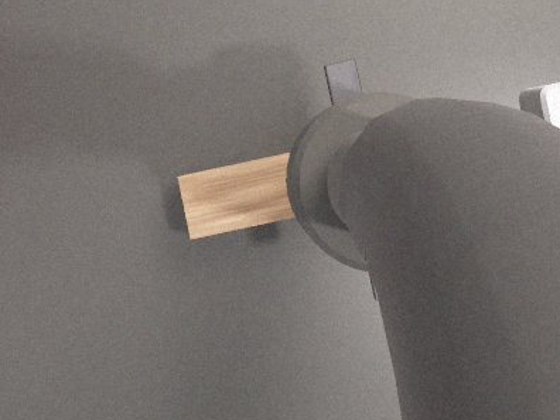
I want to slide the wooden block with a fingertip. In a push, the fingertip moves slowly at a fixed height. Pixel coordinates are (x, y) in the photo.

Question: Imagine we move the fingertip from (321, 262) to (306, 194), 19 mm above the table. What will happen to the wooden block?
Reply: It slides, and turns counterclockwise by about 20° (seen from above).
